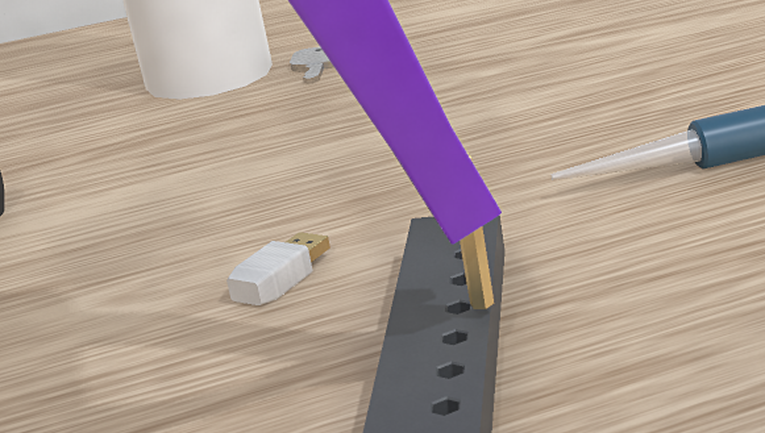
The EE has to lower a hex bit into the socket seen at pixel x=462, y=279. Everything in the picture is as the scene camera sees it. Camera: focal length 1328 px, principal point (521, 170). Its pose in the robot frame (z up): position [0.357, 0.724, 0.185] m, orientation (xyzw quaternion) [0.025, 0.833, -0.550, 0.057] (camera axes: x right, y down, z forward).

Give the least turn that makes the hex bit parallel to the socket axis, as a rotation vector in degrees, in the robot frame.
[3, 0, 0]
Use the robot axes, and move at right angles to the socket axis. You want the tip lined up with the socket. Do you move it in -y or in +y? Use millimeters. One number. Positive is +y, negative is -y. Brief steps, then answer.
Move right ≈ -4.3 mm, along [-0.99, -0.13, 0.00]
Move away from the camera ≈ 21.9 mm, along [0.13, -0.99, 0.00]
y: -4.3 × -0.13 + 21.9 × -0.99 = -21.1 mm
Answer: -21.1
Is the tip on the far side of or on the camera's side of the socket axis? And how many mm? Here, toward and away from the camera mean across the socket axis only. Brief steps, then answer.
Tip at (482, 304), socket at (462, 279)
Gap along the axis ≈ 2.8 mm
Pushed straight in, it lands at (483, 313)
Its miss has a component of 37.5 px towards the camera
Scale that way ≈ 1.71 px/mm
Offset = 37.5 / 1.71 = 21.9 mm
Answer: 21.9 mm to the camera's side
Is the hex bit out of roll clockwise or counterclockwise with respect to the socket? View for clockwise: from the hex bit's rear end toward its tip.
counterclockwise
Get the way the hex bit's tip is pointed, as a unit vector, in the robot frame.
[0.00, -0.06, -1.00]
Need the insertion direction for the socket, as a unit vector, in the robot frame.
[0.00, 0.00, -1.00]
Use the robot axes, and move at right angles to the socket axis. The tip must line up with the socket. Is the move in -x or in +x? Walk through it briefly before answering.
Move right ≈ -4.3 mm, along [-0.99, -0.13, 0.00]
Move away from the camera ≈ 21.9 mm, along [0.13, -0.99, 0.00]
x: -4.3 × -0.99 + 21.9 × 0.13 = 7.1 mm
Answer: +x
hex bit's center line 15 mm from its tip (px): (474, 255)
